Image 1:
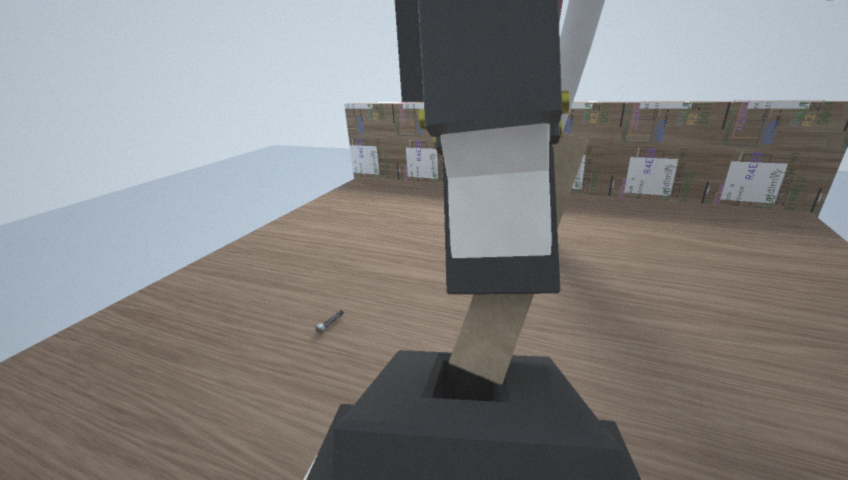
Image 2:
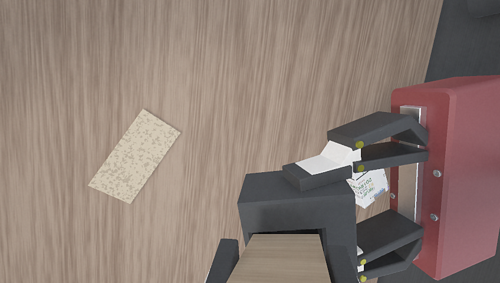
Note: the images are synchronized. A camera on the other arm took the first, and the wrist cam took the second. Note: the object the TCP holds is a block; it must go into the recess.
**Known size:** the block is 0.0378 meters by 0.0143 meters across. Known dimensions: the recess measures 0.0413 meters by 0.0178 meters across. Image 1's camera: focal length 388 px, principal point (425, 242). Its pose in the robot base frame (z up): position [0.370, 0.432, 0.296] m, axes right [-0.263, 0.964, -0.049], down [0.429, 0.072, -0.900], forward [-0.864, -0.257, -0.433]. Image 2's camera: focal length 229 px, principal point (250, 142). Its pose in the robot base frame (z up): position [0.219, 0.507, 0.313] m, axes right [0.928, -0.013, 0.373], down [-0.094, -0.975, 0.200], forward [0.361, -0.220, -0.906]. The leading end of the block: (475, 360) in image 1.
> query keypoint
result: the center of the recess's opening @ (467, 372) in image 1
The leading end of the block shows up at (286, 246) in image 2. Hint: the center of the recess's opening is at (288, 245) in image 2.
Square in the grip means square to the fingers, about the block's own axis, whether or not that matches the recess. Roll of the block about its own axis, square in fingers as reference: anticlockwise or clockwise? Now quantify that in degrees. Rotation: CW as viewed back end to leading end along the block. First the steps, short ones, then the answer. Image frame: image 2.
Across its leading end, its midline runs from (254, 246) to (319, 246)
Square in the fingers, that would run from (254, 243) to (319, 249)
So it's rolled about 5° anticlockwise
So: Anticlockwise, 5 deg

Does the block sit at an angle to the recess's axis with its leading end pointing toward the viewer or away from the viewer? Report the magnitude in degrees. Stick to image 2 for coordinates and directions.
Away, 19 deg

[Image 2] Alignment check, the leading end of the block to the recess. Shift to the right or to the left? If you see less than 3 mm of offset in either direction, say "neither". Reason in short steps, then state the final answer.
Leading end at (286, 246), recess at (288, 245)
Gap along the axis ≈ 3.6 mm
Pushed straight in, it lands at (285, 242)
Its miss has a component of 1.9 px to the left
Scale that way ≈ 1.7 px/mm
Offset = 1.9 / 1.7 = 1.1 mm
So: neither

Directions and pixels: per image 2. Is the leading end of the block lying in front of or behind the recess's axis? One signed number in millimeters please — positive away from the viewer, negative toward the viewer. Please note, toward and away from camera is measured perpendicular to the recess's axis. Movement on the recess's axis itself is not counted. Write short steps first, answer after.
Image 2: leading end at (286, 246), recess at (288, 245)
Image 1: leading end at (475, 360), recess at (467, 372)
Let g be the gap along the axis, d the offset away from image 2's camera, and s the offset to the right in image 2
s ≈ -1.1 mm
In image 2 it looks 0.5 mm out along the axis: 0.65 g + 0.76 d = 0.5
In image 1 it looks 3.7 mm out along the axis: 0.96 g + 0.02 d - 0.28 s = 3.7
Solving: g = 3.6 mm, d = -2.4 mm
So: -2.4

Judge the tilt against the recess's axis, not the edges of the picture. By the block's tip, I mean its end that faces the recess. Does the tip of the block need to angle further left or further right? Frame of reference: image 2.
Further left

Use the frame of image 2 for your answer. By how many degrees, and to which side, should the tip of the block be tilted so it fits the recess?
4° to the left
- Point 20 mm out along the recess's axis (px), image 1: (467, 306)
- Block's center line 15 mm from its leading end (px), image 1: (492, 313)
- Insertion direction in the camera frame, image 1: [-0.01, 1.00, -0.04]
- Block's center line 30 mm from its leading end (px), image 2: (282, 273)
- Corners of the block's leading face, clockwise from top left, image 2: (254, 234), (318, 234), (320, 259), (255, 257)
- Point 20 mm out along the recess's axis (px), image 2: (289, 273)
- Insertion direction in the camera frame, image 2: [0.11, -0.29, 0.95]
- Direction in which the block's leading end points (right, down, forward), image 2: [0.21, 0.04, 0.98]
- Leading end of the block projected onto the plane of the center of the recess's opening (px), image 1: (475, 372)

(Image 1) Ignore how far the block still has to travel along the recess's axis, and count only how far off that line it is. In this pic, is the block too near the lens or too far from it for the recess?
Too far

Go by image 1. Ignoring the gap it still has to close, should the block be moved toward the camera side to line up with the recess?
Yes

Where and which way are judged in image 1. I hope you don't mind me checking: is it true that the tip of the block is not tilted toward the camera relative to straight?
No

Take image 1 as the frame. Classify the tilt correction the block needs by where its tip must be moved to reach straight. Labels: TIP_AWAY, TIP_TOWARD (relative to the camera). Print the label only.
TIP_AWAY

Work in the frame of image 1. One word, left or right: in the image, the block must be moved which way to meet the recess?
left

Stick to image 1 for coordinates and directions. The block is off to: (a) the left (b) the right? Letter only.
b
